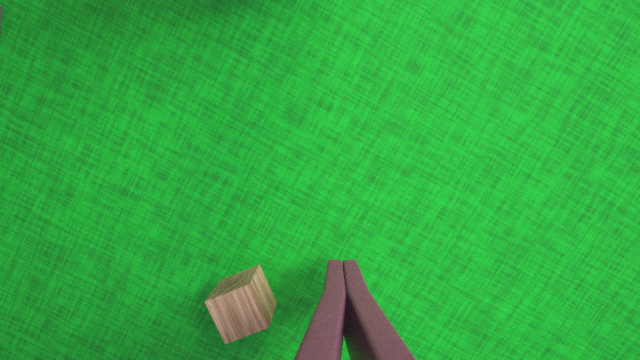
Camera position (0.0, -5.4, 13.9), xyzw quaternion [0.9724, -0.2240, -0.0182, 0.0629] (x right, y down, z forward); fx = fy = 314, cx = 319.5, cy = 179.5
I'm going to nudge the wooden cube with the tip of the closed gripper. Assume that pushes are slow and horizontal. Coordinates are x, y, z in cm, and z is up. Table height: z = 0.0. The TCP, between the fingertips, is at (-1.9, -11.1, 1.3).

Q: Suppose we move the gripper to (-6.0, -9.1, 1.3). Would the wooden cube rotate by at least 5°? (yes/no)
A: yes
